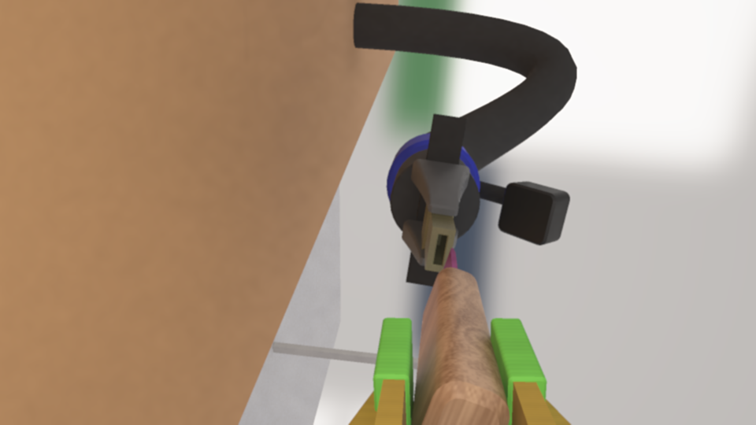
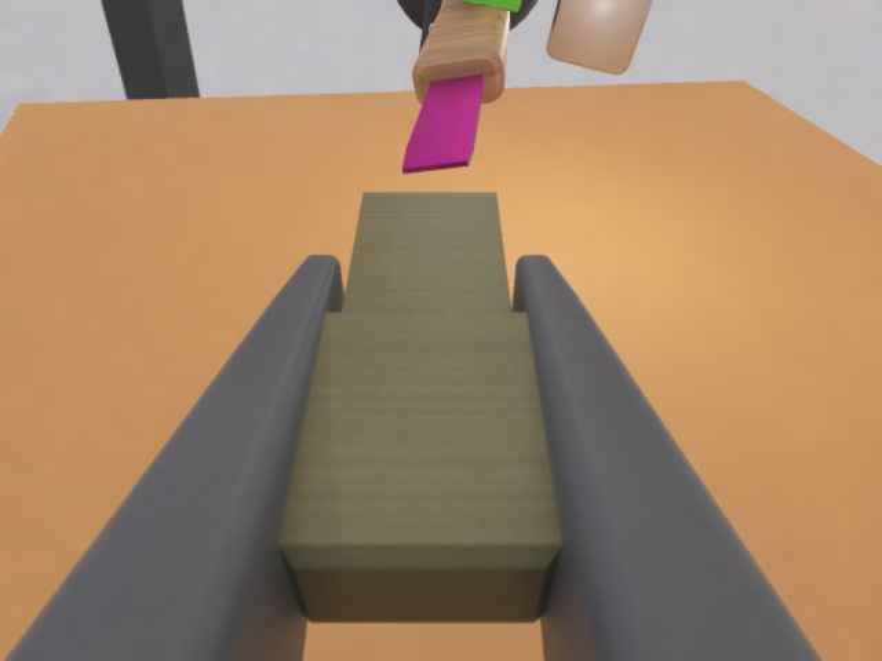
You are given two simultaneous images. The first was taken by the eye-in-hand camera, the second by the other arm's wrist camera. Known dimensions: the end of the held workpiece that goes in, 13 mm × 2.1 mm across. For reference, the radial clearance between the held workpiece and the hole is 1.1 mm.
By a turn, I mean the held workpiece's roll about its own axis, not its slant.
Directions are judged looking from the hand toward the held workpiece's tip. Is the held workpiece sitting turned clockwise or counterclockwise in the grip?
Clockwise
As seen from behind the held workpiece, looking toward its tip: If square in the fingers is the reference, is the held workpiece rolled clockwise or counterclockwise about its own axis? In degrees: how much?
Clockwise, 21°
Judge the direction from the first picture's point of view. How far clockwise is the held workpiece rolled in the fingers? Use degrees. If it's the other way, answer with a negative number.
21
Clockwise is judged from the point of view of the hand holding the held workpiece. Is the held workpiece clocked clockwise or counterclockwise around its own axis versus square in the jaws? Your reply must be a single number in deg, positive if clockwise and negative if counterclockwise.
21
